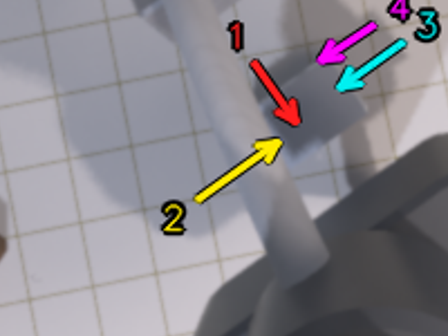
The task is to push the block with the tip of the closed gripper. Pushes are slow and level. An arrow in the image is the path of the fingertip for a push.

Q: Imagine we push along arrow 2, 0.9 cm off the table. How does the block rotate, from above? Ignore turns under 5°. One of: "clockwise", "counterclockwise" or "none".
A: none
